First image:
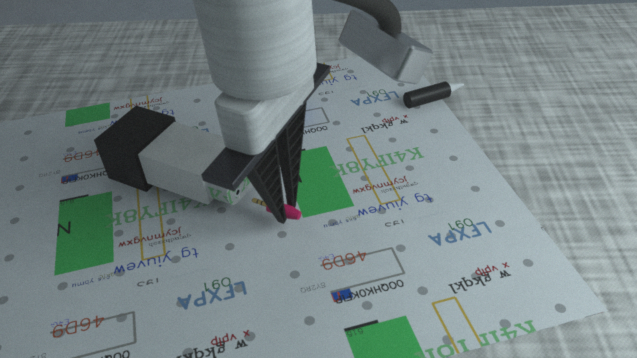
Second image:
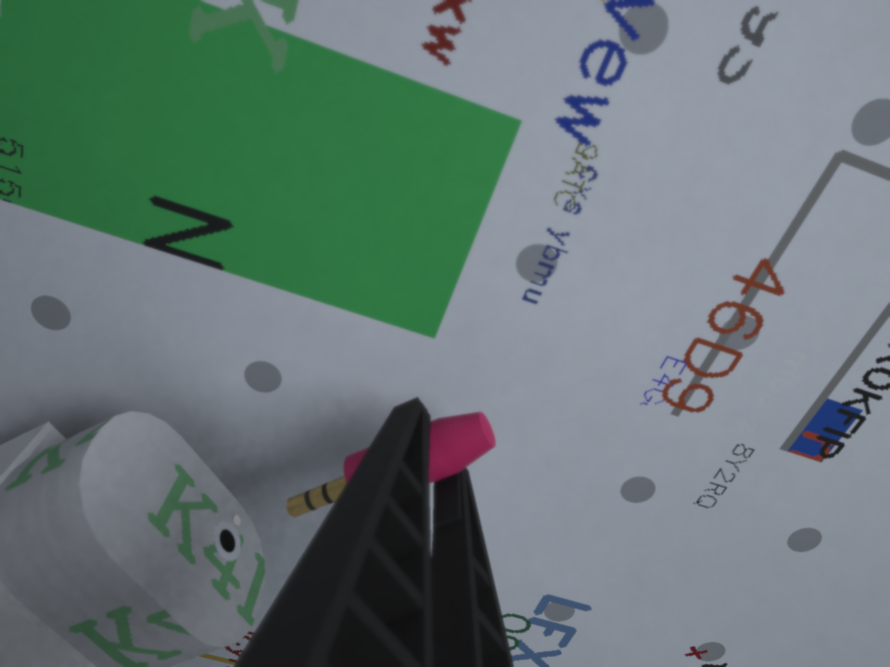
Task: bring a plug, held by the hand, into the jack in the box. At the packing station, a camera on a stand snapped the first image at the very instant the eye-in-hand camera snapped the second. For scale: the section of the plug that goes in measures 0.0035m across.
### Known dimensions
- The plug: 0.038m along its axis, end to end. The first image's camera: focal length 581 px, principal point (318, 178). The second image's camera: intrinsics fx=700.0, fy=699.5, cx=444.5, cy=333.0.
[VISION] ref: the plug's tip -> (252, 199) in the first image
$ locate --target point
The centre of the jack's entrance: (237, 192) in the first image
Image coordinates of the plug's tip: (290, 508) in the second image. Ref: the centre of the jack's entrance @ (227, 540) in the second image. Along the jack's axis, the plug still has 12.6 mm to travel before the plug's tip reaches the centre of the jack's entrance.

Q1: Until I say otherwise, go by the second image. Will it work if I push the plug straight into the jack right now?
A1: No. Shift the plug 1 mm toward the bottom of the picture and 2 mm nearer to the camera. Then push it straight in.
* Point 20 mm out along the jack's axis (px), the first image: (261, 200)
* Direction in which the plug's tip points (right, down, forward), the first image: [-0.89, -0.28, 0.36]
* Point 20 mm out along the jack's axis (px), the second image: (323, 502)
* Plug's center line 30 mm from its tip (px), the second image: (442, 447)
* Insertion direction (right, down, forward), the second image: [-0.88, 0.40, 0.25]
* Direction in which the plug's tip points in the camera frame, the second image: [-0.88, 0.40, 0.25]
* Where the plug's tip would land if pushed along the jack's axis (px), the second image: (231, 532)
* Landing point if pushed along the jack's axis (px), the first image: (238, 194)
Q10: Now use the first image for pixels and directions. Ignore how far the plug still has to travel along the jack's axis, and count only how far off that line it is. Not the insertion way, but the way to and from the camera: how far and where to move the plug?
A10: 2 mm closer to the camera
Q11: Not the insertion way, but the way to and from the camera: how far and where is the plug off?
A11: 2 mm too far from the camera
